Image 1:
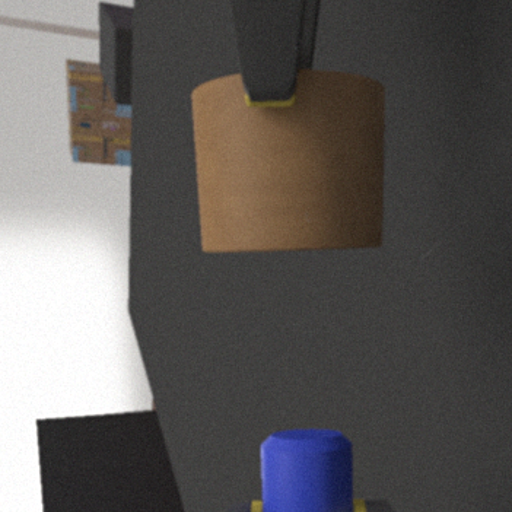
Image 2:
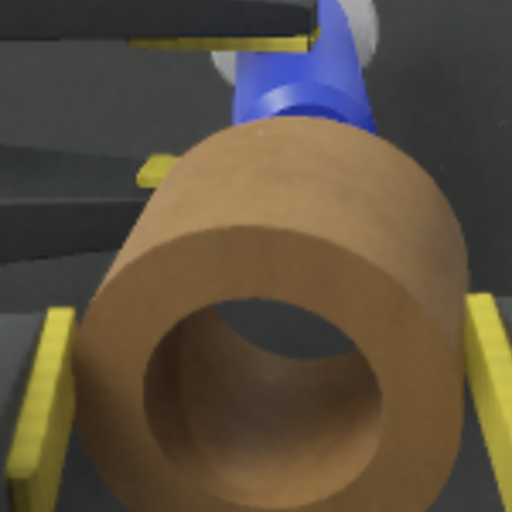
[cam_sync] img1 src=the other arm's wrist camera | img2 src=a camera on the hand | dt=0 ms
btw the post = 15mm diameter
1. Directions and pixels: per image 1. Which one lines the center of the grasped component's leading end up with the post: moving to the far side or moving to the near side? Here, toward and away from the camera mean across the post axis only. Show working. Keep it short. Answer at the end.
Image 1: leading end at (292, 249), post at (306, 434)
Image 2: leading end at (300, 270), post at (306, 157)
Let g be the gap along the axis, d the offset away from image 1's camera, and s the offset to the right in image 1
s ≈ -1.4 mm
In image 1 it looks 28.5 mm out along the axis: 0.99 g + 0.15 d = 28.5
In image 2 it looks -1.5 mm across the axis (right is positive): 1.0 d - 0.07 s = -1.5
Solving: g = 29.0 mm, d = -1.6 mm
Answer: far side
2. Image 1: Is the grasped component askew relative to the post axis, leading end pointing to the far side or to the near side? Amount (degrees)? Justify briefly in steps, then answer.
If it were straight, the grasped component would be seen about 99° from end-on
It's seen about 89° from end-on
Its rear end leans 99 - 89 = 10° to the near side, so its leading end points to the far side
Answer: 10° to the far side
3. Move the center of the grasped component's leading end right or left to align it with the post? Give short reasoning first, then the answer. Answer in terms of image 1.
Leading end at (292, 249), post at (306, 434)
Gap along the axis ≈ 29.0 mm
Pushed straight on, it lands at (297, 435)
Its miss has a component of 8.6 px left
Scale that way ≈ 6.18 px/mm
Offset = 8.6 / 6.18 = 1.4 mm
Answer: right
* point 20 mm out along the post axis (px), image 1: (303, 309)
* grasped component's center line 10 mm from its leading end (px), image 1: (290, 179)
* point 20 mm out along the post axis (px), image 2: (315, 239)
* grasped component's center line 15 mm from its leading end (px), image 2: (274, 361)
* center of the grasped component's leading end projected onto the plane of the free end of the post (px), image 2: (290, 144)
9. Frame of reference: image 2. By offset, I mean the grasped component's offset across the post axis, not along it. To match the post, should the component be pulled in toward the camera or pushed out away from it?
Pushed out
